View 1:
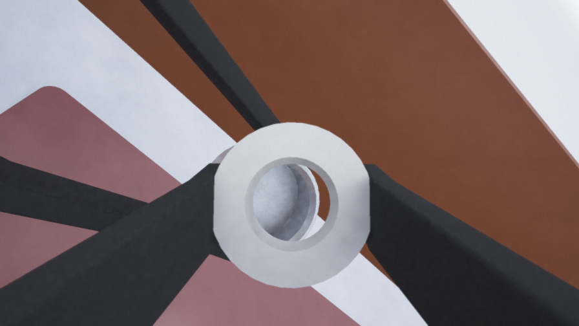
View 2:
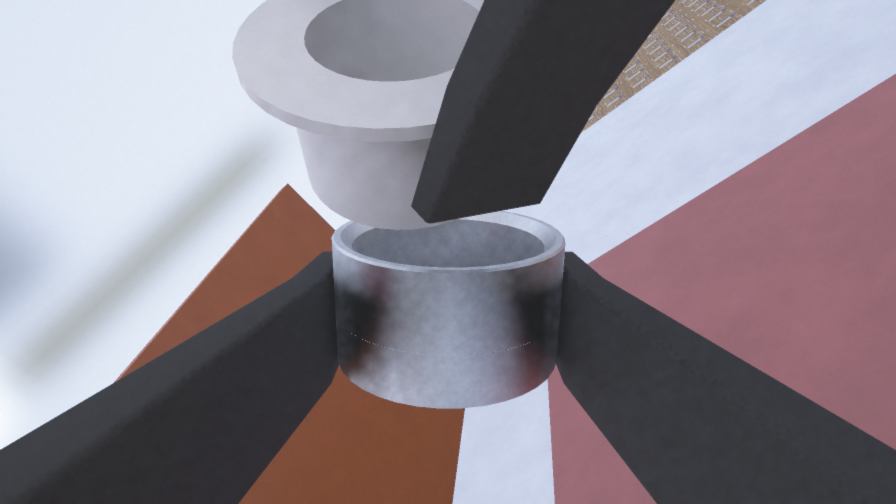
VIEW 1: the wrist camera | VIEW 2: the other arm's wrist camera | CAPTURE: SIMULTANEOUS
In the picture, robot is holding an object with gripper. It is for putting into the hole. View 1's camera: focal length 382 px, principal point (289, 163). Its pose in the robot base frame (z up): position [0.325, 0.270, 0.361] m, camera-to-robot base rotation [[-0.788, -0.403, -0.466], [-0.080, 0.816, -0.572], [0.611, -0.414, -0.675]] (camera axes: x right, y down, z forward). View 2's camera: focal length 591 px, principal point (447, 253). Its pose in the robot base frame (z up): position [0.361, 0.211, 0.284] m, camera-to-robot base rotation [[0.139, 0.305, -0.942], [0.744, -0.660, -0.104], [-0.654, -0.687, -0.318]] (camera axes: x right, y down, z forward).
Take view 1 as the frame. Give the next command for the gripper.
Swing the object's rear end 23° right and 20° down in the image, pivoting on its leading end. Shift the object 2.8 mm left and 7.2 mm down in the image. Then guide it straight in.

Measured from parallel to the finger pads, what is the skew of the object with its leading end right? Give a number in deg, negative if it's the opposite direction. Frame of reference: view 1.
0
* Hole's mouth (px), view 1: (269, 209)
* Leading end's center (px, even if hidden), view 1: (291, 202)
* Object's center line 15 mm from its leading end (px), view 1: (291, 203)
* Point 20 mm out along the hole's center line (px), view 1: (291, 229)
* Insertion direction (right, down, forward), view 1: [-0.40, -0.24, 0.88]
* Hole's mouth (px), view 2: (448, 232)
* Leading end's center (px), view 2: (407, 158)
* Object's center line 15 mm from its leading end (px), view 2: (401, 83)
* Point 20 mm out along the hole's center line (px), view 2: (449, 123)
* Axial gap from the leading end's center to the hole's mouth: 14.0 mm
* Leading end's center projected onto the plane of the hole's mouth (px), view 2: (408, 235)
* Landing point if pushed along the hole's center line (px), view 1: (276, 190)

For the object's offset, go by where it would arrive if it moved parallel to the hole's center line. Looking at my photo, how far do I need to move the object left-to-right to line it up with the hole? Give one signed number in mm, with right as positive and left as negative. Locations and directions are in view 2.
+7.4 mm

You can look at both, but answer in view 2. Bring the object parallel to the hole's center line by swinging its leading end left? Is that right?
Yes

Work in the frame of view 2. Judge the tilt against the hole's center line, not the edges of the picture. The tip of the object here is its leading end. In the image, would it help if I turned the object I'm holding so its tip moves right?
No
